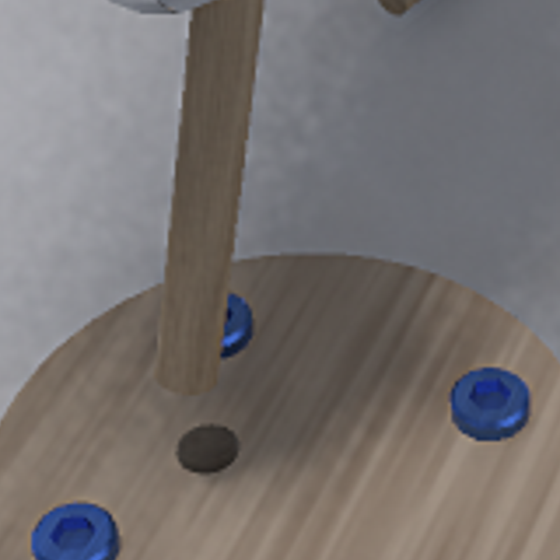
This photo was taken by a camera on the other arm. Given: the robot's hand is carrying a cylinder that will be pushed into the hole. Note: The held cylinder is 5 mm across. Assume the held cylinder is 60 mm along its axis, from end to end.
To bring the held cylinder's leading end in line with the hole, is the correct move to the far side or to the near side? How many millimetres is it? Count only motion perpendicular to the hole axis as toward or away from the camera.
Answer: 0 mm
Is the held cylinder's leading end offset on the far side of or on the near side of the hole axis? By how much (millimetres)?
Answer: 0 mm
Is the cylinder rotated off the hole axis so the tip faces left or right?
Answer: left
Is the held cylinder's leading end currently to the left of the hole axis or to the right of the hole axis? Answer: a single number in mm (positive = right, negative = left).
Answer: 0
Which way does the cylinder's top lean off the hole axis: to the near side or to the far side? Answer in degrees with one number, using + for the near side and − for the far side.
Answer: -12
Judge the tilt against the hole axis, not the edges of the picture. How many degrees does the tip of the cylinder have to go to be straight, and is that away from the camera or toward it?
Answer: 12°, away from the camera
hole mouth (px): [207, 448]
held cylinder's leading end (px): [186, 376]
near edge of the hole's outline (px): [213, 473]
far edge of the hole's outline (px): [202, 425]
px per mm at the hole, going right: 12.1
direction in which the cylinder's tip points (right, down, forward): [-0.20, 0.80, 0.57]
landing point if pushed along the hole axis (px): [203, 453]
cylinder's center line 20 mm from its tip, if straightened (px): [146, 197]
